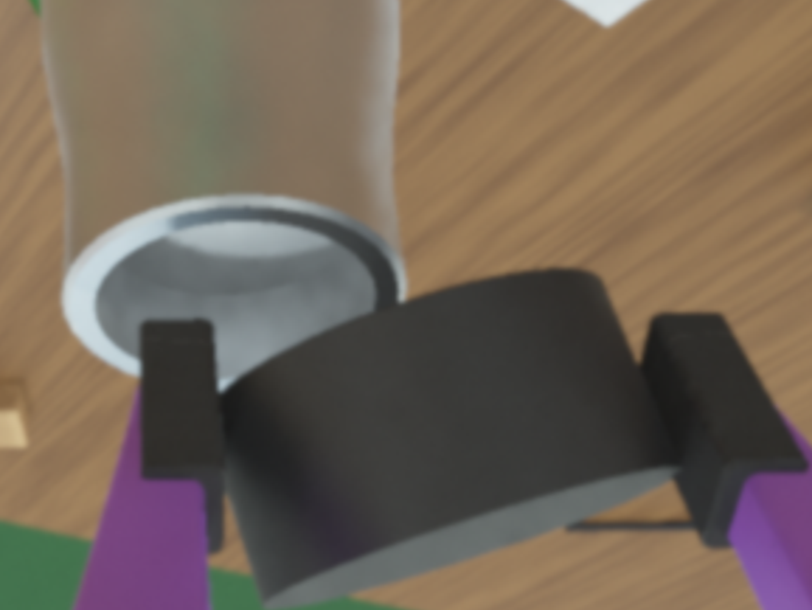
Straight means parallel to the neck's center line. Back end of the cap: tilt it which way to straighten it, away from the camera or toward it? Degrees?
Toward the camera, 17°
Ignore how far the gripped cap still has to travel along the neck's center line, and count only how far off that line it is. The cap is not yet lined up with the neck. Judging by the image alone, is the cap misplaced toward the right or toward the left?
Toward the right
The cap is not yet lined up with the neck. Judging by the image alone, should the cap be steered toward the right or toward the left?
Toward the left
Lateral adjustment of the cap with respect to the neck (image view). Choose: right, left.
Left
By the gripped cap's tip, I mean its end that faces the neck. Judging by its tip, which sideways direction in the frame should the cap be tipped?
Right
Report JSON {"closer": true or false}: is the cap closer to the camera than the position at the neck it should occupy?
{"closer": true}
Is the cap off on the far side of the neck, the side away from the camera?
No
